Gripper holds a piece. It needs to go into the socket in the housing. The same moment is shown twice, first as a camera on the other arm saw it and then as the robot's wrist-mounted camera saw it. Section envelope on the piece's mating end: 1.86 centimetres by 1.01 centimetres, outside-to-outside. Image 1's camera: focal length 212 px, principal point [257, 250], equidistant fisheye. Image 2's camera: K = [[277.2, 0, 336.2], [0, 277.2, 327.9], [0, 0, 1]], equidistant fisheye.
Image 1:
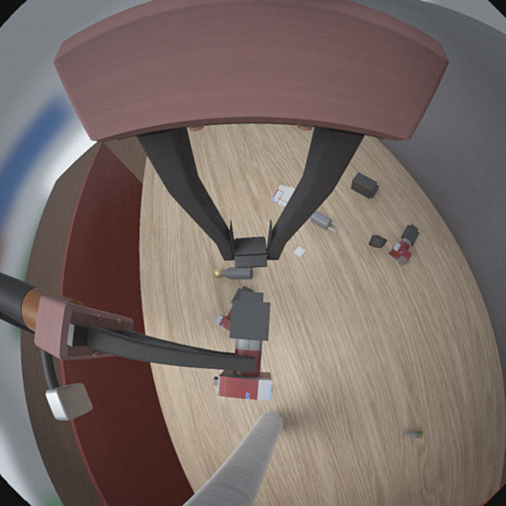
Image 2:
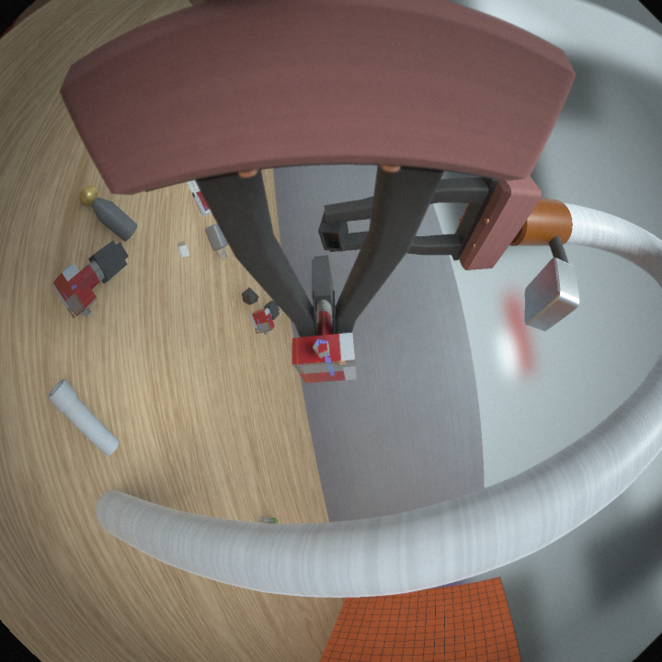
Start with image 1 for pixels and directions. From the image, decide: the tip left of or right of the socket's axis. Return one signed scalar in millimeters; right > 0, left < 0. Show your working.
Tip at [252, 293], socket at [251, 267]
Gap along the axis ≈ 21.2 mm
Pushed straight in, it lands at [251, 267]
Its miss has a component of 0.5 px left
Scale that way ≈ 1.21 px/mm
Offset = 0.5 / 1.21 = 0.4 mm
Final answer: -0.4

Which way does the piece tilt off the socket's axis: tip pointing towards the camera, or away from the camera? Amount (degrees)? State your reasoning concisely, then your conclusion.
If it were straight, the piece would be seen about 95° from end-on
It's seen about 79° from end-on
Its tail end leans 95 - 79 = 16° towards the camera, so its tip points away from the camera
Final answer: away, 16°

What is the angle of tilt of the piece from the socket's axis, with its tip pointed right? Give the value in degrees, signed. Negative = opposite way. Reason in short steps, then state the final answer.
Tip at [252, 293]
50 mm back along its center line: [248, 353]
If it were straight, that would be at [255, 350]
The difference has a component of 7.1 px left
At about 1.22 px/mm, that's 7.1 / 1.22 = 5.8 mm
Its tail end leans asin(5.8 / 50) = 7° that way, so its tip points right
Final answer: 7

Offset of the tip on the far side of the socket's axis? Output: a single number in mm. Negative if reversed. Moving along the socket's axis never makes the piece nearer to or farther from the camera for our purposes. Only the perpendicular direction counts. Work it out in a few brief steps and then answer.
Image 1: tip at [252, 293], socket at [251, 267]
Image 2: tip at [322, 263], socket at [331, 241]
Let g be the gap along the axis, d the offset away from image 1's camera, and s the offset to the right in image 1
s ≈ -0.4 mm
In image 1 it looks 21.3 mm out along the axis: 1.0 g + 0.04 d = 21.3
In image 2 it looks -1.9 mm across the axis (right is positive): -0.97 d + 0.23 s = -1.9
Solving: g = 21.2 mm, d = 1.9 mm
Final answer: 1.9

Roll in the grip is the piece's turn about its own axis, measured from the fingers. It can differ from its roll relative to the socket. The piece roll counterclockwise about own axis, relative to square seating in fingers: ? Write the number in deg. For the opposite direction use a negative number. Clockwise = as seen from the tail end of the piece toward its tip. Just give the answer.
6
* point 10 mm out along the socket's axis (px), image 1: [252, 279]
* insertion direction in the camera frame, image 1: [-0.05, -0.99, 0.11]
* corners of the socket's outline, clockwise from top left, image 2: [321, 233], [336, 234], [339, 249], [326, 248]
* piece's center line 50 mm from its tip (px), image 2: [325, 323]
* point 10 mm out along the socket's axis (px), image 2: [328, 252]
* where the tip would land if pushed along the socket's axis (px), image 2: [328, 241]

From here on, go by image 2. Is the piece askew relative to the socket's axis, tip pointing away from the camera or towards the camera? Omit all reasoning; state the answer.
away

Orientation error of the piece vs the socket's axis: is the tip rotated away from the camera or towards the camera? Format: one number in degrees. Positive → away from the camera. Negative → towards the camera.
10
